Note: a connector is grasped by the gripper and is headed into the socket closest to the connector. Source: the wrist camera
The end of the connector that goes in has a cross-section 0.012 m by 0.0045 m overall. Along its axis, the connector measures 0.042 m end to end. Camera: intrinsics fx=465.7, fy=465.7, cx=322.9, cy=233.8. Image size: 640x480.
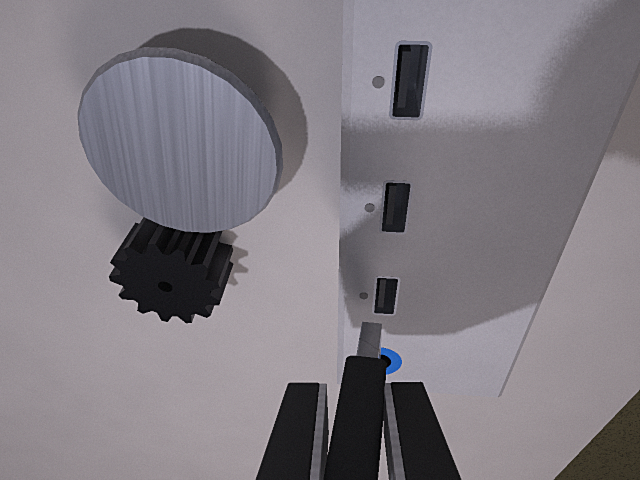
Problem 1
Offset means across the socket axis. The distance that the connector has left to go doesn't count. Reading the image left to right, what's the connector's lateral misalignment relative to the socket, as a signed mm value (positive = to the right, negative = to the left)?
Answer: -3.3 mm
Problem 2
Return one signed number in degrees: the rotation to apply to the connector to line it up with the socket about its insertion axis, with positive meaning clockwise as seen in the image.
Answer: 3
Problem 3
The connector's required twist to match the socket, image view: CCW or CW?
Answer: CW
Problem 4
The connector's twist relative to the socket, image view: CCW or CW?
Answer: CCW
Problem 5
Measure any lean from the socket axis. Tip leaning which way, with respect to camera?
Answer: Away from the camera.
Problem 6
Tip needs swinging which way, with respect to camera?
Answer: Toward the camera.
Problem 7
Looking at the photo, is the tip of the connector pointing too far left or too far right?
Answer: It's pointing too far right.
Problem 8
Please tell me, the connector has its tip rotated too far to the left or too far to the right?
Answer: Too far to the right.
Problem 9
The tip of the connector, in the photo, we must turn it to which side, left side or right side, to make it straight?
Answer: left
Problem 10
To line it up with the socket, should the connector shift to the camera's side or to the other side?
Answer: the camera's side
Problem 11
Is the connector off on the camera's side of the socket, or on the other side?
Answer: the other side
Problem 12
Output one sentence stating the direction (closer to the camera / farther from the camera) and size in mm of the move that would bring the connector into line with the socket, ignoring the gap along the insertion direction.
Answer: Move it 5.2 mm closer to the camera.
